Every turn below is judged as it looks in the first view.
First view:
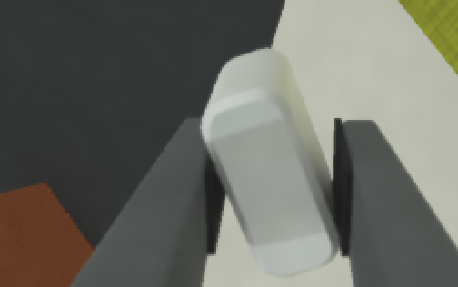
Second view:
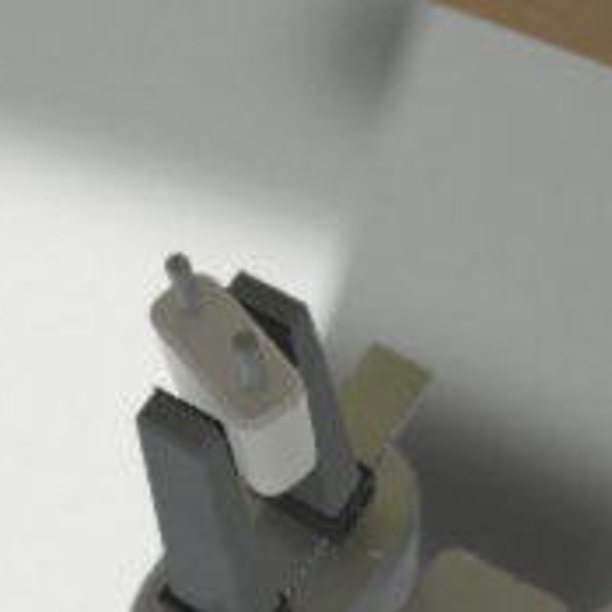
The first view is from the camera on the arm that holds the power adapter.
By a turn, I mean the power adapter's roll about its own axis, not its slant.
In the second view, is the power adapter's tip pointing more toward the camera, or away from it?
Toward
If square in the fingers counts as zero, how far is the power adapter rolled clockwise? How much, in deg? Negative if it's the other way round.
-21
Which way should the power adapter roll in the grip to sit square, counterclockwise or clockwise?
Clockwise
